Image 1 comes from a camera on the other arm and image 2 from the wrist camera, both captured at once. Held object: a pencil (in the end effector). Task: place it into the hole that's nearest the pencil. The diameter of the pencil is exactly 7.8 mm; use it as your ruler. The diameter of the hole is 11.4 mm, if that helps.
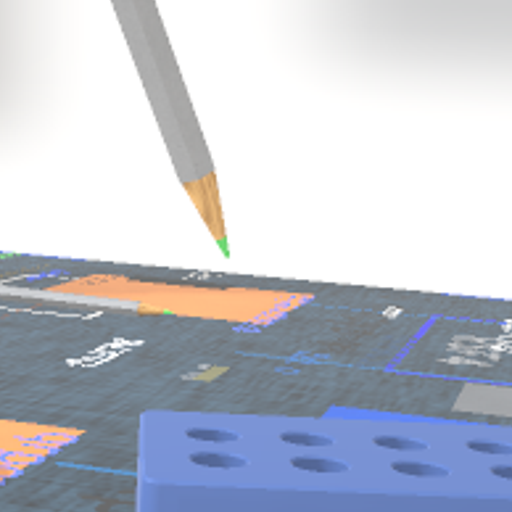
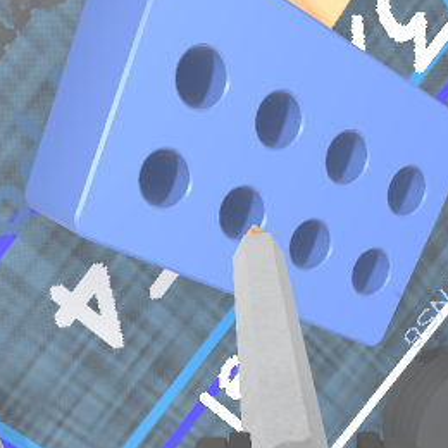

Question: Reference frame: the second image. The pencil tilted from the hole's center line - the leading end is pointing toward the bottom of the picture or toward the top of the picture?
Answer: up

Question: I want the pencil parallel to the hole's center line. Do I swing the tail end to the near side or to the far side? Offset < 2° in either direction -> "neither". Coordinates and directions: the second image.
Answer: far side

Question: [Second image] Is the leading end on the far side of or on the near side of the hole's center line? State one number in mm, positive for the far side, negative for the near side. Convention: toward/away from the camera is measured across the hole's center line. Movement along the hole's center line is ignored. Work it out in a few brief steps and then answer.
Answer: The second image: leading end at (254, 227), hole at (166, 179)
The first image: leading end at (227, 257), hole at (219, 459)
Let g be the gap along the axis, d the offset away from the second image's camera, and s the offset downward in the second image
s ≈ 2.6 mm
In the second image it looks 16.4 mm out along the axis: 0.44 g + 0.9 d - 0.01 s = 16.4
In the first image it looks 37.7 mm out along the axis: 0.97 g + 0.04 d - 0.26 s = 37.7
Solving: g = 39.6 mm, d = -1.1 mm
Final answer: -1.1
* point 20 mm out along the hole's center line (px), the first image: (226, 359)
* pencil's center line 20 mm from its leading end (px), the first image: (190, 157)
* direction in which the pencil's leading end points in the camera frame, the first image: [0.35, 0.76, 0.55]
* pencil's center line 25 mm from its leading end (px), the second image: (260, 271)
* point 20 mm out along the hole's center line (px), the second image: (211, 195)
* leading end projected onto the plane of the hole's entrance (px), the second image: (156, 190)
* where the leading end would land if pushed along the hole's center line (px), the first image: (214, 462)

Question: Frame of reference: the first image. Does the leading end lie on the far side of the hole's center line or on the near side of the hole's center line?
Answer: near side

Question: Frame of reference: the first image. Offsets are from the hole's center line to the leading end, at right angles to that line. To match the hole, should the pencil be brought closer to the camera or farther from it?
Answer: Farther
